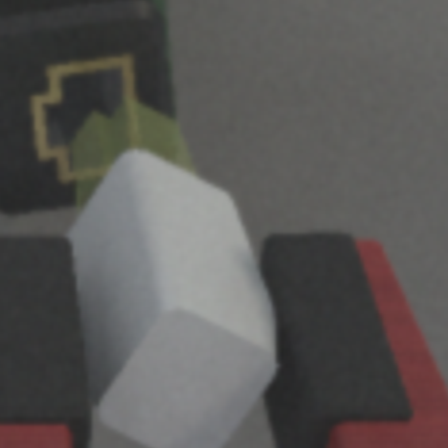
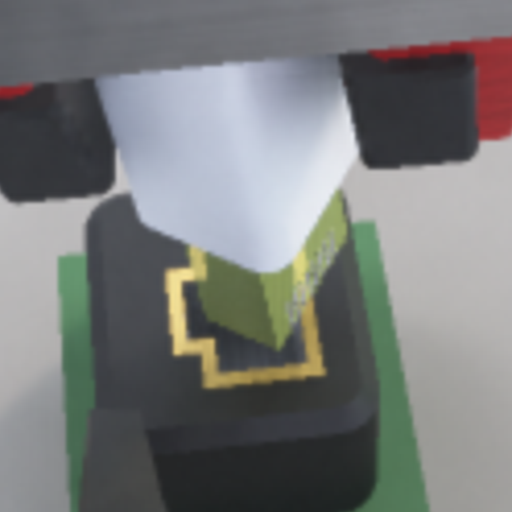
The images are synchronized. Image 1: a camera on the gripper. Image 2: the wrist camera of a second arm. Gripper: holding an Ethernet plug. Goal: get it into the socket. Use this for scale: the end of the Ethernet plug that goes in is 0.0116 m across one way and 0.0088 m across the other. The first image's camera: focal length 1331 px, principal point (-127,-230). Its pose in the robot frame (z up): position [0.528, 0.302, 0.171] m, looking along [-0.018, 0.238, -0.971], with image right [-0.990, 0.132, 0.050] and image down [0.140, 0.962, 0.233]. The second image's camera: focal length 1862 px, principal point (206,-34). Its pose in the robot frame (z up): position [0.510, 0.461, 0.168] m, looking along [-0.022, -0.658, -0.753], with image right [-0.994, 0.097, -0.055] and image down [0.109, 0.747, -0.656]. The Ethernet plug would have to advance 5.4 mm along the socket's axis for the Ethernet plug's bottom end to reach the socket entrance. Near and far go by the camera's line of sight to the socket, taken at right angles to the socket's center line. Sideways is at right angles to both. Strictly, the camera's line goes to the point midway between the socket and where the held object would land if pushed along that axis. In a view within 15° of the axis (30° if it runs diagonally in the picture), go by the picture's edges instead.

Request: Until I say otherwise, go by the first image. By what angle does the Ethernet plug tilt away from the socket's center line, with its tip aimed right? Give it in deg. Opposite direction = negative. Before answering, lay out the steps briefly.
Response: Tip at (124,149)
30 mm back along its center line: (170,325)
If it were straight, that would be at (203,321)
The difference has a component of 31.4 px left
At about 11.25 px/mm, that's 31.4 / 11.25 = 2.8 mm
Its back end leans asin(2.8 / 30) = 5° that way, so its tip points right
=> 5
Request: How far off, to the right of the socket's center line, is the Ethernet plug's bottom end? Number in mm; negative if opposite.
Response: 1.6
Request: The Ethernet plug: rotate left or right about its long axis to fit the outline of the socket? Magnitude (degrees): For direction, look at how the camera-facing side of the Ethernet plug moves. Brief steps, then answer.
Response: Across its tip, its midline runs from (89,132) to (158,167)
Matched to the socket, that would run from (84,153) to (164,145)
So it's rolled about 36° right
=> 36 degrees left
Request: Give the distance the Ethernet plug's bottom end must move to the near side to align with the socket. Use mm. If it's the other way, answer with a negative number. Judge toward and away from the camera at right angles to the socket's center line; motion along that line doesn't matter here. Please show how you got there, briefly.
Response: The first image: tip at (124,149), socket at (95,119)
The second image: tip at (278,277), socket at (254,302)
Let g be the gap along the axis, d the offset away from the first image's camera, and s the offset to the right in the first image
s ≈ 1.6 mm
In the first image it looks 4.2 mm out along the axis: 0.51 g + 0.86 d - 0.01 s = 4.2
In the second image it looks 1.9 mm out along the axis: 0.51 g - 0.81 d + 0.29 s = 1.9
Solving: g = 5.5 mm, d = 1.7 mm
=> 1.7
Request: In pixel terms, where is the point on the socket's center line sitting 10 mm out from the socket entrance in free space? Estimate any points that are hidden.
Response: (115,164)
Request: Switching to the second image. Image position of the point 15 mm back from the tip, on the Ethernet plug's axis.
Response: (253,172)
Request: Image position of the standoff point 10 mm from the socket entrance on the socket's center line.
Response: (249,236)
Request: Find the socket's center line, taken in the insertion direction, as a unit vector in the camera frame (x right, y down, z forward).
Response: [0.06, 0.66, 0.75]
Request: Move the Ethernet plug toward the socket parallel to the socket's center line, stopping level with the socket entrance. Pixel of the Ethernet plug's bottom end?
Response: (279,312)
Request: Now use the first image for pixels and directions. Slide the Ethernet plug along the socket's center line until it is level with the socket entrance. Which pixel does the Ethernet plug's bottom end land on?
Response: (113,125)
